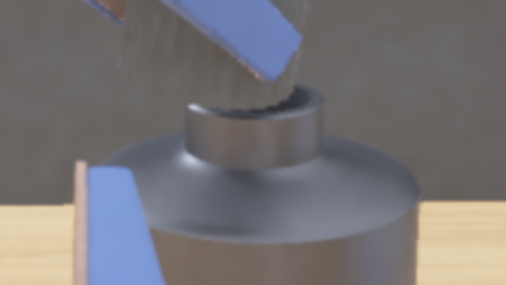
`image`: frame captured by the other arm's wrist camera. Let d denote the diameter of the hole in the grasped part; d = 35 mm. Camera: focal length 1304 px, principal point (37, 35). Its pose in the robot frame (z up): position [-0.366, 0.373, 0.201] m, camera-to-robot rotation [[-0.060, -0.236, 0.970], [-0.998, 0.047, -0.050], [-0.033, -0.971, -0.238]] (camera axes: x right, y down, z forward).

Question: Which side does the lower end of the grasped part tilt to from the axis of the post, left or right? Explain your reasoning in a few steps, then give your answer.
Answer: Lower end at (205, 73)
10 mm back along its center line: (211, 32)
If it were straight, that would be at (204, 30)
The difference has a component of 6.7 px right
At about 4.56 px/mm, that's 6.7 / 4.56 = 1.5 mm
Its top leans asin(1.5 / 10) = 9° that way, so its lower end points left
Final answer: left

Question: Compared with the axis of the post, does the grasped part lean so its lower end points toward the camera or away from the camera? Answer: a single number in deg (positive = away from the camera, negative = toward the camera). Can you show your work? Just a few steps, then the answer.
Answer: If it were straight, the grasped part would be seen about 74° from end-on
It's seen about 69° from end-on
Its top leans 74 - 69 = 5° toward the camera, so its lower end points away from the camera
Final answer: +5

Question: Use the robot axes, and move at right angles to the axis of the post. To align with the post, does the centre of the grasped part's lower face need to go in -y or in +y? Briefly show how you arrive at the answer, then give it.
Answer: Move right ≈ 11.2 mm, along [-0.20, -0.98, 0.00]
Move away from the camera ≈ 24.3 mm, along [0.98, -0.20, 0.00]
y: 11.2 × -0.98 + 24.3 × -0.2 = -15.8 mm
Final answer: -y

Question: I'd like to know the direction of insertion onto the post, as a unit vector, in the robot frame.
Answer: [0.00, 0.00, -1.00]

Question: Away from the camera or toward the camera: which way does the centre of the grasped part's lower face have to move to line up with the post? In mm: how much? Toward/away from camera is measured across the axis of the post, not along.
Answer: away, 24.3 mm

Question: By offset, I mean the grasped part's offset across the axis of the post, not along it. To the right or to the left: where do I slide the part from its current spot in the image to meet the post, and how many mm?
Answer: To the right, 11.2 mm

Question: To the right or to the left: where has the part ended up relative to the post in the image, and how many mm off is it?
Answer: To the left, 11.2 mm

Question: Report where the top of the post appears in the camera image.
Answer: (253, 96)

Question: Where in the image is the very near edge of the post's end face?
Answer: (254, 116)

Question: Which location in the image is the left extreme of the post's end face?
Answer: (186, 95)

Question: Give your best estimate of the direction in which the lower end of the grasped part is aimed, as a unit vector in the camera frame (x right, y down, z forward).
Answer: [-0.10, 0.93, 0.35]

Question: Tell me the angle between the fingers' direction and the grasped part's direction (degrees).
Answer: 53°

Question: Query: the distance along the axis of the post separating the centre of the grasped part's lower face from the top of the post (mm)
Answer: 12.4 mm

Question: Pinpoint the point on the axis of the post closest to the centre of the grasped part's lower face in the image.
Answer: (253, 46)

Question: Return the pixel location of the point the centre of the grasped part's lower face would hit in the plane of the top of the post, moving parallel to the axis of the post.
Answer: (205, 126)
